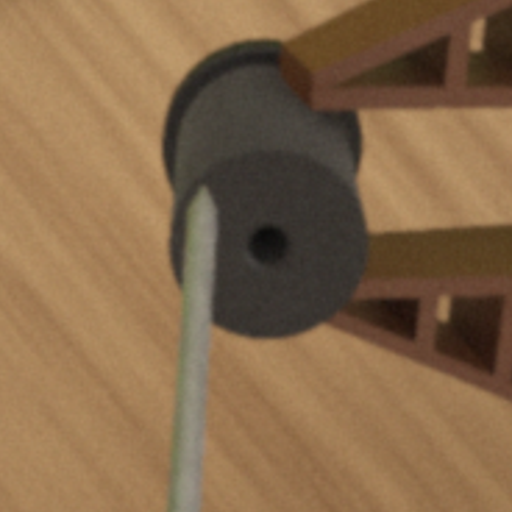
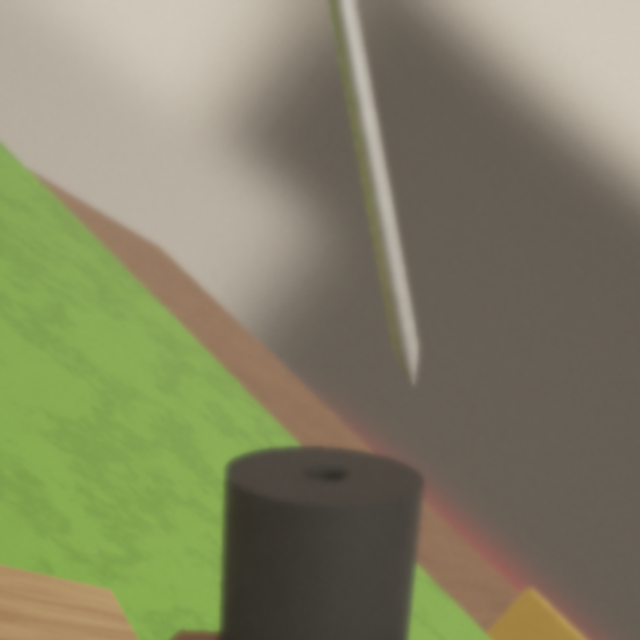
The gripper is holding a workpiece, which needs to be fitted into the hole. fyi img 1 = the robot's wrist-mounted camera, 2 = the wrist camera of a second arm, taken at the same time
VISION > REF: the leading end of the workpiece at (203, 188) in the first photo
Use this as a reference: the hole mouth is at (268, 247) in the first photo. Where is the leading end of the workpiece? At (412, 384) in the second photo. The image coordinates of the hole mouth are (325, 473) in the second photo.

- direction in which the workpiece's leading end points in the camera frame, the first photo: [0.05, -0.70, 0.71]
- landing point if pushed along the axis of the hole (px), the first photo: (204, 161)
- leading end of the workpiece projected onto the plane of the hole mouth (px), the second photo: (405, 460)
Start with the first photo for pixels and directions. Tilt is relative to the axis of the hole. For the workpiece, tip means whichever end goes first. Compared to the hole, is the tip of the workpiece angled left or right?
Right.
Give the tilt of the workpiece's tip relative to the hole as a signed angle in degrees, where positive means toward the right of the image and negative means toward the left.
+2°
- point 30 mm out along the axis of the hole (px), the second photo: (353, 44)
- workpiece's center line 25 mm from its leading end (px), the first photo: (188, 424)
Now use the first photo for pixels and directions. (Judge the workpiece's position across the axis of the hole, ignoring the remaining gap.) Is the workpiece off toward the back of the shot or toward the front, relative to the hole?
Toward the front
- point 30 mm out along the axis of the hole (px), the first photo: (280, 422)
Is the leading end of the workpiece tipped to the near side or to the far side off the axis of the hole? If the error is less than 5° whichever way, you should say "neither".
near side
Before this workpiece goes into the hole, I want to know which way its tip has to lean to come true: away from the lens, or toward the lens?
Away from the lens
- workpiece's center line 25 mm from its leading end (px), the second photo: (351, 50)
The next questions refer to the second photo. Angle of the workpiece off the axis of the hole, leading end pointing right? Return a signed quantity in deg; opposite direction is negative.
+16
